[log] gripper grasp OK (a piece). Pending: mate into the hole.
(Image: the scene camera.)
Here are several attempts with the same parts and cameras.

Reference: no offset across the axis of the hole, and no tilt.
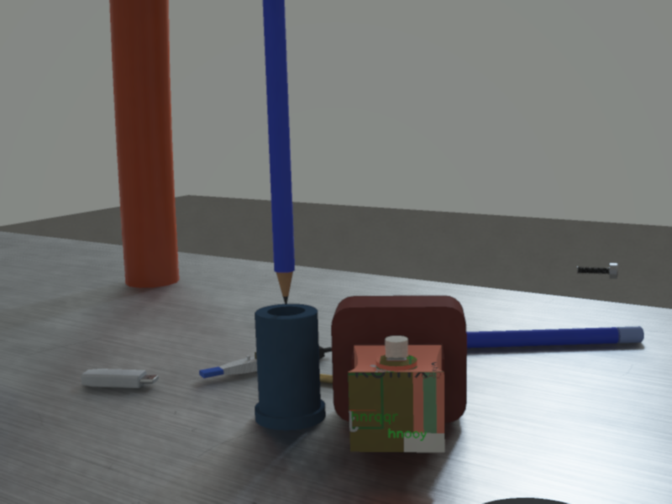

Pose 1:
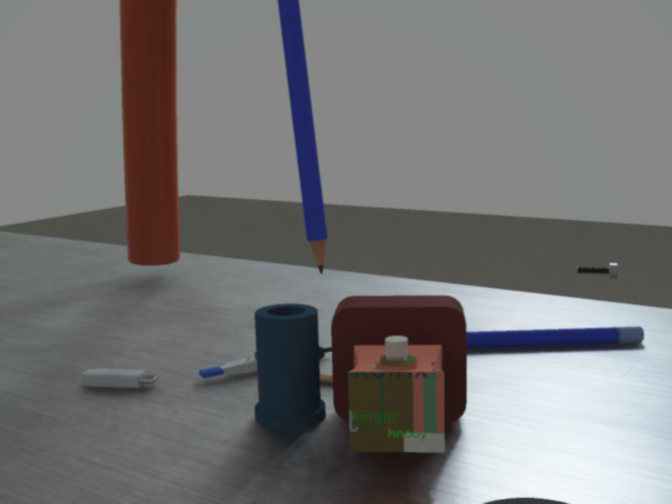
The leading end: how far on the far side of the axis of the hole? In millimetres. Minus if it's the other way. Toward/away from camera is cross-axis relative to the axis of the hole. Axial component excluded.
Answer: 1.4
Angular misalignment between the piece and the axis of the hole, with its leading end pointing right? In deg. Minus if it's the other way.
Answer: 5
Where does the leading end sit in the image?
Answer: (321, 273)
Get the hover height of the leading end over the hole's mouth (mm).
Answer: 15.8 mm

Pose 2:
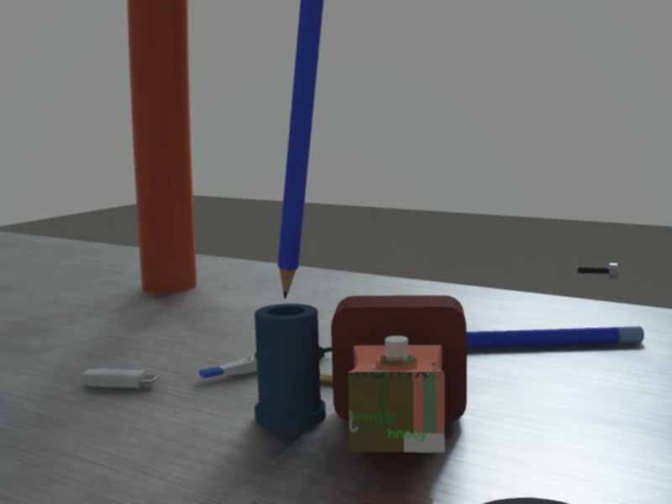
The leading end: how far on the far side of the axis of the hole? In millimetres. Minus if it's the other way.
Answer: 1.4
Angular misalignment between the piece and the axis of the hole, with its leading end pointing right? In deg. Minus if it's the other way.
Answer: -7
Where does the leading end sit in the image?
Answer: (285, 298)
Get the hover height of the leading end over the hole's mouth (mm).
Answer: 5.3 mm

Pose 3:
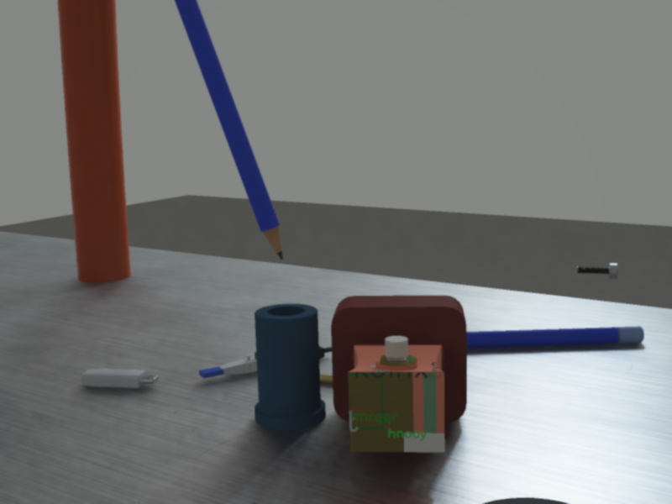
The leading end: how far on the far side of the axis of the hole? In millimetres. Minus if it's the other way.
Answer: 14.5
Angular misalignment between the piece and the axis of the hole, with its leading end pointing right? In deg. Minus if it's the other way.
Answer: 18
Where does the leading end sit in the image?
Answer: (282, 259)
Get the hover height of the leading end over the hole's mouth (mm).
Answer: 20.2 mm
